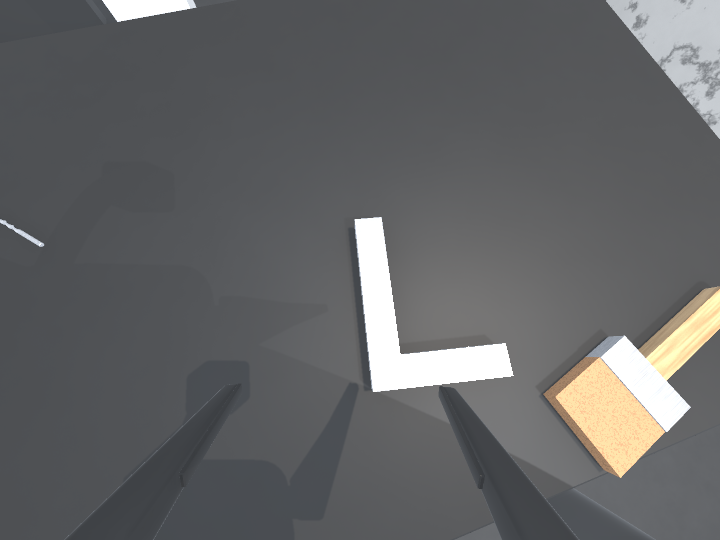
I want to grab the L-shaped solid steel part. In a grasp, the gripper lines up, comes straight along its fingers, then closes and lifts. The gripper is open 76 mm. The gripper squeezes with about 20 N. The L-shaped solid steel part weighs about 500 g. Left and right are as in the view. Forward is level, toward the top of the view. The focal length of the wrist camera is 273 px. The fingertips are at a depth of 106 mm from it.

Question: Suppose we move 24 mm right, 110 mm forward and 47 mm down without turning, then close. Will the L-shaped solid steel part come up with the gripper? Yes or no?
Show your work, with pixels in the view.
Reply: Open fingertips: [325, 199] and [439, 202]
Their height above the table: 48 mm
Way in: clear.
Between the pads: nothing. They close 64 mm to the side of it.
Answer: No
